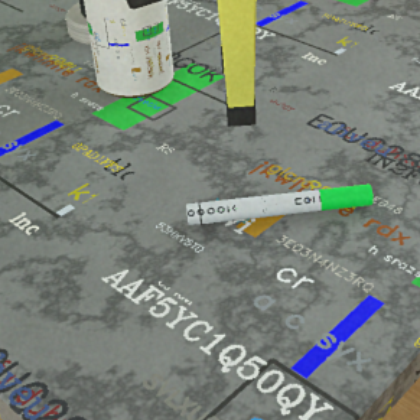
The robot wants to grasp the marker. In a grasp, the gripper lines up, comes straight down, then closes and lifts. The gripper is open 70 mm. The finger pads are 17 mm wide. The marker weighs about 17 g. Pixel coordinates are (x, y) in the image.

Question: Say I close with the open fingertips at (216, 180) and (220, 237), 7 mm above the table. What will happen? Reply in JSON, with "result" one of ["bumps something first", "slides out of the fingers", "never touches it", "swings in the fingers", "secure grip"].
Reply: {"result": "secure grip"}
